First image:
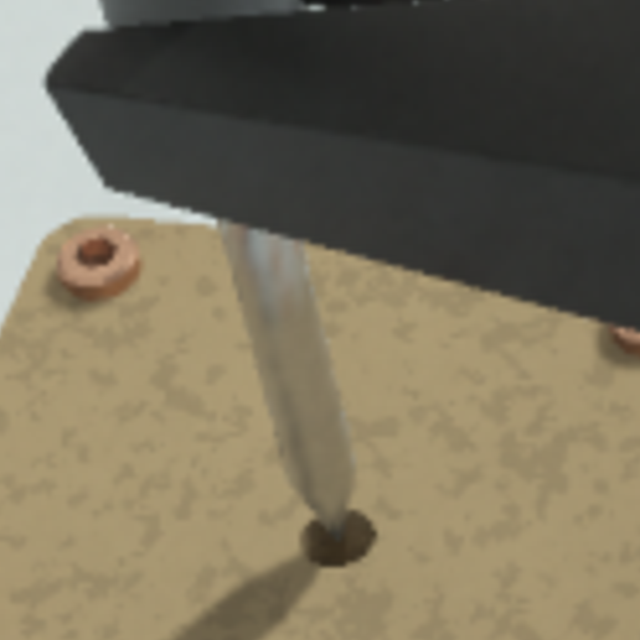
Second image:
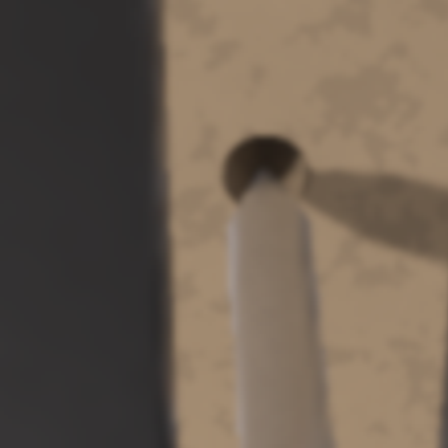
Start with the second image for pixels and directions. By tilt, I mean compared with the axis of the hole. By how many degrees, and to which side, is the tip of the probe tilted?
2.1° to the left

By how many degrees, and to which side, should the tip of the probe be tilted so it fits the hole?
2.1° to the right

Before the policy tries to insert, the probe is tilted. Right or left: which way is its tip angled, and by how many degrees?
Left, 2.1 degrees
